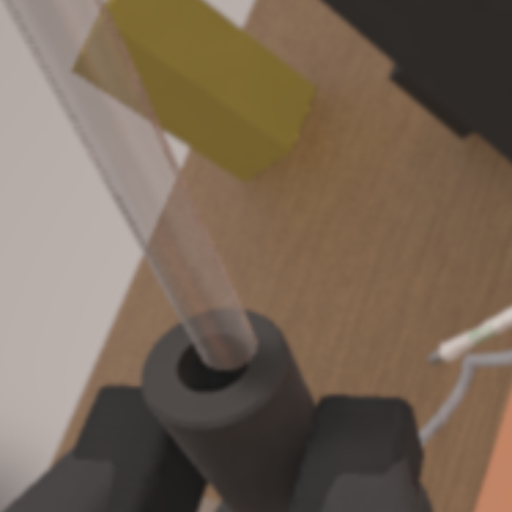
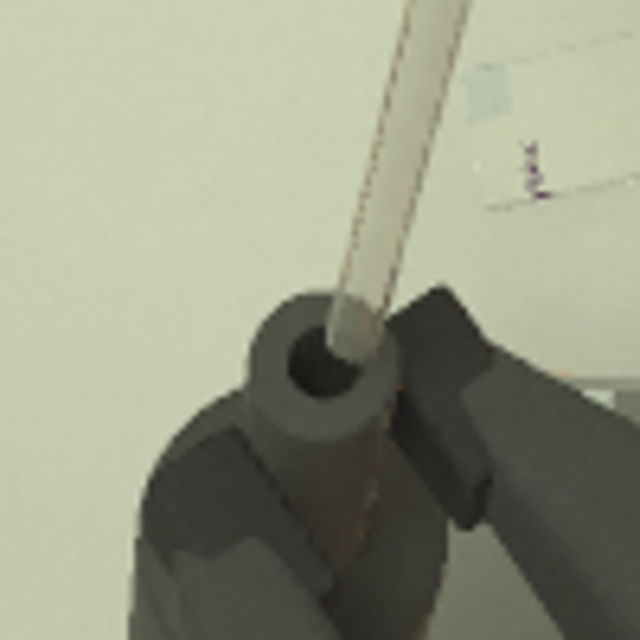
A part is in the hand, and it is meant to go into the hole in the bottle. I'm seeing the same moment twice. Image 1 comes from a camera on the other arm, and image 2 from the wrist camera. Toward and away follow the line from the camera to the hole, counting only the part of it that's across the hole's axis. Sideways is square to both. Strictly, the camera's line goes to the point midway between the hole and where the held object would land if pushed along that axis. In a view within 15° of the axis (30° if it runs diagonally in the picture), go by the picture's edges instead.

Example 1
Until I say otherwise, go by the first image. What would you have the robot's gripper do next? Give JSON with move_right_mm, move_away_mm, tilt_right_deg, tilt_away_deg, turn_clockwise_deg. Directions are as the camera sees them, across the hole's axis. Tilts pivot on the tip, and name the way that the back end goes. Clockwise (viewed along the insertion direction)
{"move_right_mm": -1.7, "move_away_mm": 1.6, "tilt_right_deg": -2, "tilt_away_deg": 1, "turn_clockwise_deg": 0}
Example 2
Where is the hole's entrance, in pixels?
[213, 362]
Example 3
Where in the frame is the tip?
[229, 347]
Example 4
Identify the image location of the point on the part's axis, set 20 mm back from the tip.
[121, 134]
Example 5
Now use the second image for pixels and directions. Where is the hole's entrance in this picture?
[325, 362]
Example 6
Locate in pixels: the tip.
[353, 335]
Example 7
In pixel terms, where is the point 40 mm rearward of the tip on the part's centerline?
[421, 71]
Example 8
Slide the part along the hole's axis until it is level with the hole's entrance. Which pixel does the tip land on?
[350, 348]
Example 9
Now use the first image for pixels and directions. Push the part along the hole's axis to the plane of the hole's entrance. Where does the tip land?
[239, 366]
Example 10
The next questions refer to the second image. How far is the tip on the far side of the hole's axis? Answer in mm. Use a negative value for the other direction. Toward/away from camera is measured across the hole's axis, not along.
1.4
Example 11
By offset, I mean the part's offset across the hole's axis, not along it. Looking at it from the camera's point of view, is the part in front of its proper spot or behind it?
behind
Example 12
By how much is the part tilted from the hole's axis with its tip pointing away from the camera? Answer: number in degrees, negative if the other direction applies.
-2
